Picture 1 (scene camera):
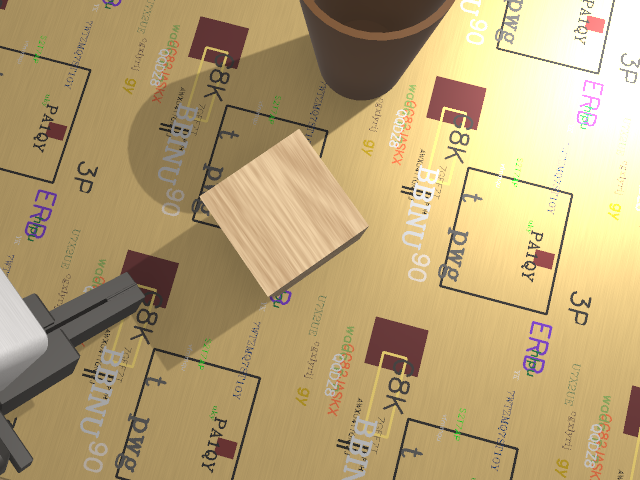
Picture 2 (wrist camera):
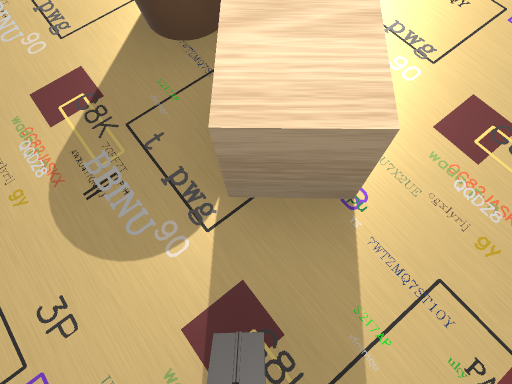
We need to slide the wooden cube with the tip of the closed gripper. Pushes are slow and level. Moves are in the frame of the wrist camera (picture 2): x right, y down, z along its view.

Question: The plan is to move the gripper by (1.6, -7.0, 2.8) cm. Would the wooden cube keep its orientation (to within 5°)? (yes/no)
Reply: yes
